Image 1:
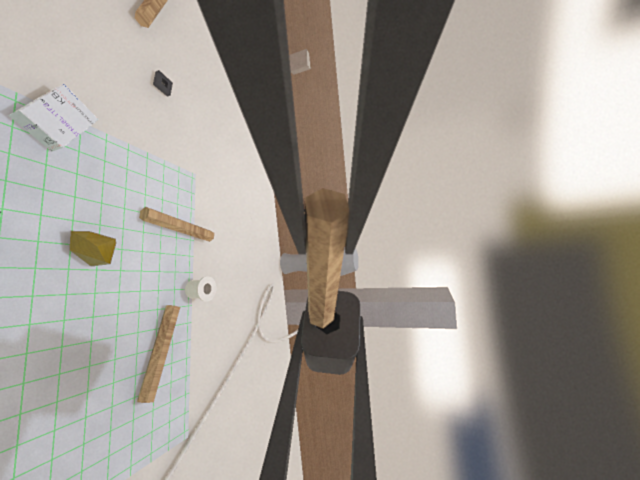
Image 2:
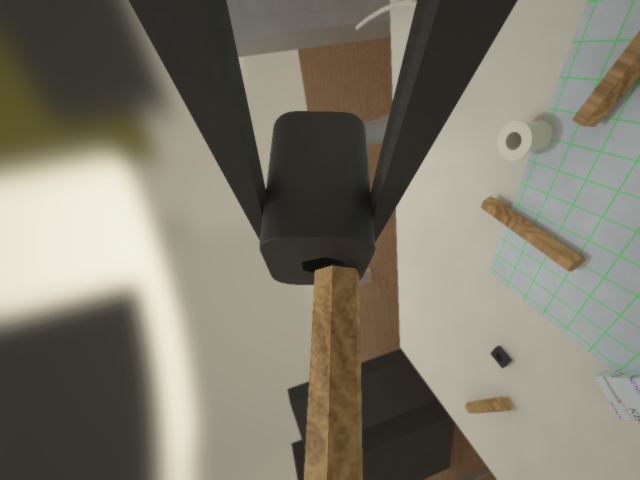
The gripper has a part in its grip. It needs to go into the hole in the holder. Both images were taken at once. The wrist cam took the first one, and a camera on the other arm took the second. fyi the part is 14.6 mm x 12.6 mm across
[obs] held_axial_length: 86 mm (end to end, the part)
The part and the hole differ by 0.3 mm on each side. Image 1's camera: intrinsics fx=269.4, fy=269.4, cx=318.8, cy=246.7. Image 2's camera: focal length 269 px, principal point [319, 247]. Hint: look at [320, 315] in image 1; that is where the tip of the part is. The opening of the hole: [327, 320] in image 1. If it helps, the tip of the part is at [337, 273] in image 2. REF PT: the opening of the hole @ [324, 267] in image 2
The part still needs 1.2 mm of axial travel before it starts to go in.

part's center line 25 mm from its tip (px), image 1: [321, 295]
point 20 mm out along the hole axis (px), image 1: [328, 306]
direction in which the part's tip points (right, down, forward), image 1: [-0.02, 0.59, 0.81]
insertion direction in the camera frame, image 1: [0.02, 0.57, 0.82]
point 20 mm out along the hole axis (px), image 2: [324, 335]
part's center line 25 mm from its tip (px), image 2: [336, 360]
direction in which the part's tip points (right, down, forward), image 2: [0.04, -0.91, 0.40]
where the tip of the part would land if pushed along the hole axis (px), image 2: [337, 269]
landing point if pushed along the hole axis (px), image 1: [320, 316]
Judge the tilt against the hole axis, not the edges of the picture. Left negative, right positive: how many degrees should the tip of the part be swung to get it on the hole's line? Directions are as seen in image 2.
-2°
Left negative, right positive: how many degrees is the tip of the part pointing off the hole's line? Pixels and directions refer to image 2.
2°
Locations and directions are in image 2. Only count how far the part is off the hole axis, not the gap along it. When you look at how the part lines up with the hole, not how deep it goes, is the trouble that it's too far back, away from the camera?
Yes
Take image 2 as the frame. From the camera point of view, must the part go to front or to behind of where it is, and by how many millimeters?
To front, 2.4 mm
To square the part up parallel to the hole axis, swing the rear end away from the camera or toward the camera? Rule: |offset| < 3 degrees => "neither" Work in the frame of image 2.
neither
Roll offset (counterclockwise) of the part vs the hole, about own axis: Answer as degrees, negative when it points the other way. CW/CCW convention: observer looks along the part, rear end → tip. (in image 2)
+16
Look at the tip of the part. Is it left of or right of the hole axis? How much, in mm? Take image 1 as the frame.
left, 3.9 mm
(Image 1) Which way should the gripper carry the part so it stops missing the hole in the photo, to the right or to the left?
It should carry it to the right.
